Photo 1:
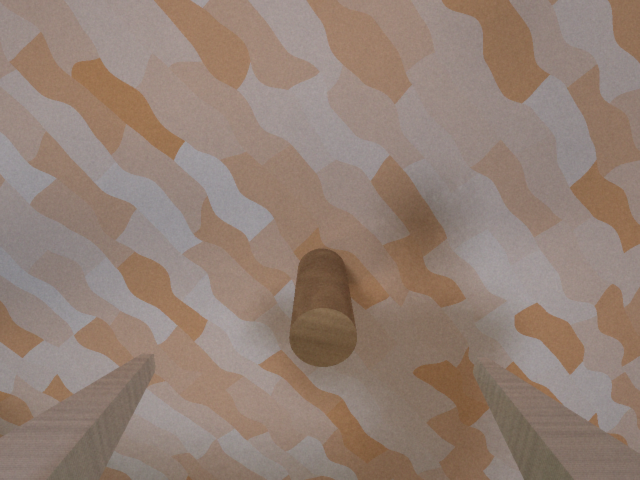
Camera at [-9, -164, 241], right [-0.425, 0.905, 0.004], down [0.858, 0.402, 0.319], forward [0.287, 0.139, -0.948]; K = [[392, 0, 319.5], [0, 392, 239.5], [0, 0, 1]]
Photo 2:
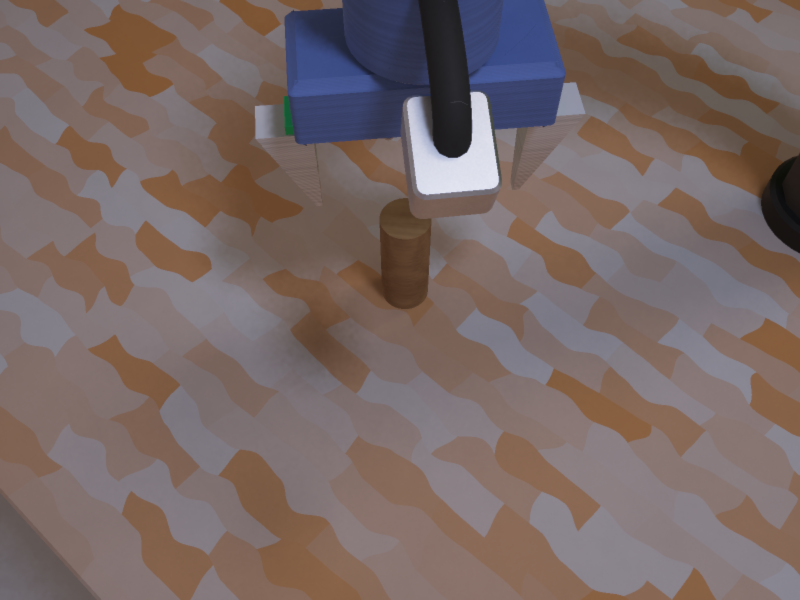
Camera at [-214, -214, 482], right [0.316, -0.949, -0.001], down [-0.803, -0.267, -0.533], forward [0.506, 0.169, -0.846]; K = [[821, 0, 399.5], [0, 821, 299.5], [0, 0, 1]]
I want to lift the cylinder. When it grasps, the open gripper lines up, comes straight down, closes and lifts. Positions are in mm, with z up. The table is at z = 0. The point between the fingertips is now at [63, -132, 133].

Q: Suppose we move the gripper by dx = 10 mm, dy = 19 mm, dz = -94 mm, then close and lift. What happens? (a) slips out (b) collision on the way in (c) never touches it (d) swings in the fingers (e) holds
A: e

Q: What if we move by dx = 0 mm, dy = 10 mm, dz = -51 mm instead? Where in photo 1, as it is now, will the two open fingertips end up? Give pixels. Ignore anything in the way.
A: [221, 299] and [450, 302]

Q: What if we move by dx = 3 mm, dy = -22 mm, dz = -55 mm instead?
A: [152, 274] and [382, 277]
